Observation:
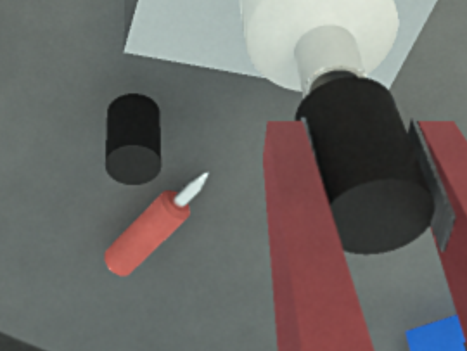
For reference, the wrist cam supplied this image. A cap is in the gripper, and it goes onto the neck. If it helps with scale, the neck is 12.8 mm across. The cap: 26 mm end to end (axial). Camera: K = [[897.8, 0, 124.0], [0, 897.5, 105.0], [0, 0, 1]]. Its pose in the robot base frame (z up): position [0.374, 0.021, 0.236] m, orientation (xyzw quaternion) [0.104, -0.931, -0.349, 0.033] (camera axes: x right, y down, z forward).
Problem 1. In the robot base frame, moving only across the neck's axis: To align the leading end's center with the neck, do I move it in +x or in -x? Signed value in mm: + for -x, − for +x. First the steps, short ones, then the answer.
Move right ≈ -0.4 mm, along [-0.85, -0.53, 0.00]
Move away from the camera ≈ 1.0 mm, along [-0.53, 0.85, 0.00]
x: -0.4 × -0.85 + 1.0 × -0.53 = -0.2 mm
Answer: +0.2
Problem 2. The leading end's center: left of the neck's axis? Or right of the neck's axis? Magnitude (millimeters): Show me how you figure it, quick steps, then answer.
Leading end at (344, 113), neck at (335, 90)
Gap along the axis ≈ 8.0 mm
Pushed straight on, it lands at (337, 86)
Its miss has a component of 2.2 px right
Scale that way ≈ 5.26 px/mm
Offset = 2.2 / 5.26 = 0.4 mm
Answer: 0.4 mm right
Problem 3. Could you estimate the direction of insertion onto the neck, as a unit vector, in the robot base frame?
[0.00, 0.00, -1.00]
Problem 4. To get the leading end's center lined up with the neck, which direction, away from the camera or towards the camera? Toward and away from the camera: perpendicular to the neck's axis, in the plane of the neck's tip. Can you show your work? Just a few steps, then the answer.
Leading end at (344, 113), neck at (335, 90)
Gap along the axis ≈ 8.0 mm
Pushed straight on, it lands at (337, 86)
Its miss has a component of 3.7 px towards the camera
Scale that way ≈ 3.83 px/mm
Offset = 3.7 / 3.83 = 1.0 mm
Answer: Away
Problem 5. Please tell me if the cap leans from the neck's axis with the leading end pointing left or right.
Left
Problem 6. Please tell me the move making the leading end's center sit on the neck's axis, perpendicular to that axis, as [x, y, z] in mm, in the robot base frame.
[-0.2, 1.0, 0.0]
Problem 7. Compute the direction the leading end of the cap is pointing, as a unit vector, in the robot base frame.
[0.04, 0.01, -1.00]
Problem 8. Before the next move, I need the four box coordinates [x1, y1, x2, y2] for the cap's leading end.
[294, 75, 394, 149]
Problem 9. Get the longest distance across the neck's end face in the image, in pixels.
67
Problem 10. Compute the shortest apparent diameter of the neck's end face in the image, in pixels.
48
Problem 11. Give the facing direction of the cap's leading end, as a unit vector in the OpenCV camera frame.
[-0.03, -0.66, 0.75]
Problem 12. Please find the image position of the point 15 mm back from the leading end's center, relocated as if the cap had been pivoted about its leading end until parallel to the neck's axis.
(359, 170)
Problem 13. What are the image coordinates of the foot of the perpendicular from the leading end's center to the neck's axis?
(342, 118)
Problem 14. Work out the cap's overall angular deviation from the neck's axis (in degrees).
2
